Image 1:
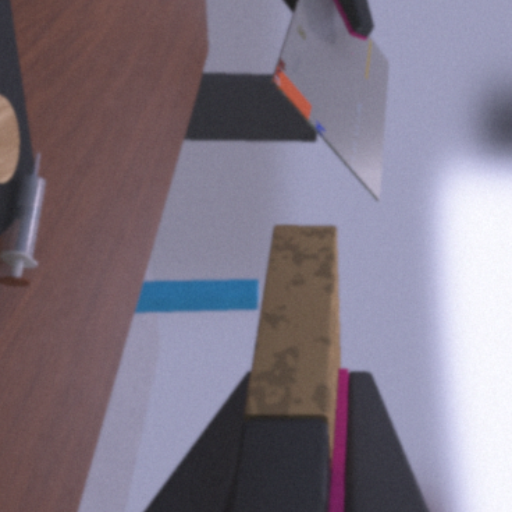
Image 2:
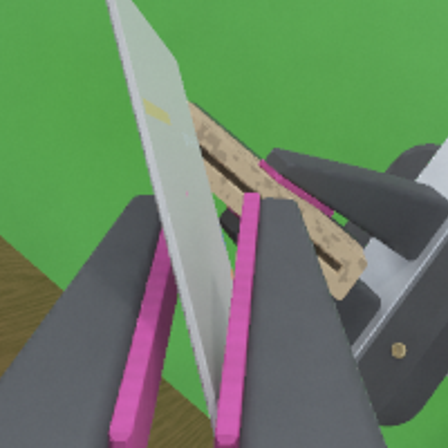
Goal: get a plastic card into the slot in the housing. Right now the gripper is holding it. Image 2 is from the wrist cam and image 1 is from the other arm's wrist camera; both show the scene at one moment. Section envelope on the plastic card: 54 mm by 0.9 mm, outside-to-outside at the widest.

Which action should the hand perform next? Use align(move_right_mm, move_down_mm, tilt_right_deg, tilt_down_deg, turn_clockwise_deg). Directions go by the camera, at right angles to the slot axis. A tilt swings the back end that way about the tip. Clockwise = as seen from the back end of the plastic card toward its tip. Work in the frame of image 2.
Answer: align(2.5, 2.4, -4, 2, -35)

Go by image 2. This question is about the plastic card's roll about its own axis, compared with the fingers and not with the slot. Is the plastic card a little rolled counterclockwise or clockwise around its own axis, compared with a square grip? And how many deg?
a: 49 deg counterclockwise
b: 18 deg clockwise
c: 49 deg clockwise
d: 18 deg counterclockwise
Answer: d

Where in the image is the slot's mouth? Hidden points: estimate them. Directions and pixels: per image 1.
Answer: (313, 333)

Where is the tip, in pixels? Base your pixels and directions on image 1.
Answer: (329, 145)

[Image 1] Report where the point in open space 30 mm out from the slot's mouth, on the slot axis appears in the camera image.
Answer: (320, 232)

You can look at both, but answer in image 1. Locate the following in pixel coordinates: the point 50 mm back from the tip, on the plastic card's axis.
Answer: (344, 59)

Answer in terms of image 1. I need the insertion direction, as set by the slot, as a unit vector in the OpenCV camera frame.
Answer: [-0.01, 0.67, -0.75]

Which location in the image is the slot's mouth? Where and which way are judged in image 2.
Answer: (252, 196)

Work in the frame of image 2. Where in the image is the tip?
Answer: (212, 207)

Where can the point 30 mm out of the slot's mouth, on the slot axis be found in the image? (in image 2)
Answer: (243, 204)

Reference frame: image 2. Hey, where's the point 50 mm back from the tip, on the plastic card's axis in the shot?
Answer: (195, 221)

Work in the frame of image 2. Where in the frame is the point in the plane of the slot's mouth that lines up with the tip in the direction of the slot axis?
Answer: (243, 186)

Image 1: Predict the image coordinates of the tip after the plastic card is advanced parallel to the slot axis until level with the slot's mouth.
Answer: (315, 342)

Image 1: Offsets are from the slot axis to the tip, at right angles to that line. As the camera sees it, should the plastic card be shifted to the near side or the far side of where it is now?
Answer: the near side

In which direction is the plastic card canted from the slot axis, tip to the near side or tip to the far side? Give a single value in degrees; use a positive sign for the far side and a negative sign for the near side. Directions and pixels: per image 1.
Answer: 2

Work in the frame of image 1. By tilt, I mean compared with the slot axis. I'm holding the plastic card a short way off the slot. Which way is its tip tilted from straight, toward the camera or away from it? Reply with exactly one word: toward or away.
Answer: away
